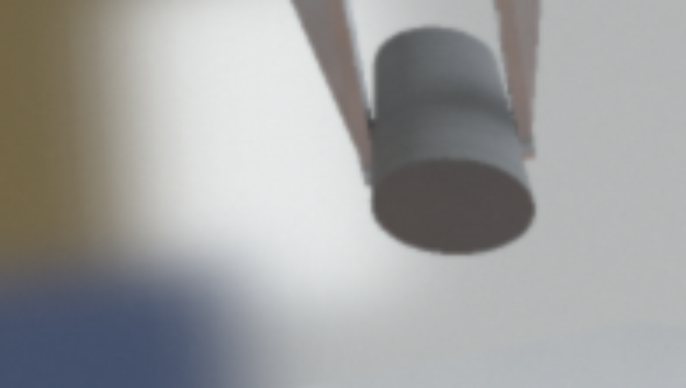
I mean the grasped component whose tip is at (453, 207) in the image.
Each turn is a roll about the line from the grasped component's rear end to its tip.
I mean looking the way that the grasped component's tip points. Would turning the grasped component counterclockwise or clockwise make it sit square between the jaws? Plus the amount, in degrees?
clockwise, 15 deg
